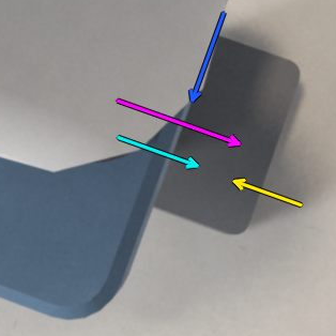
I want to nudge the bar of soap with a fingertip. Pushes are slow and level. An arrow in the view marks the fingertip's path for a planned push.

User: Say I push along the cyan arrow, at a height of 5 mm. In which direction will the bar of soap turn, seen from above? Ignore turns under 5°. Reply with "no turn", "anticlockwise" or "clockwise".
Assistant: anticlockwise
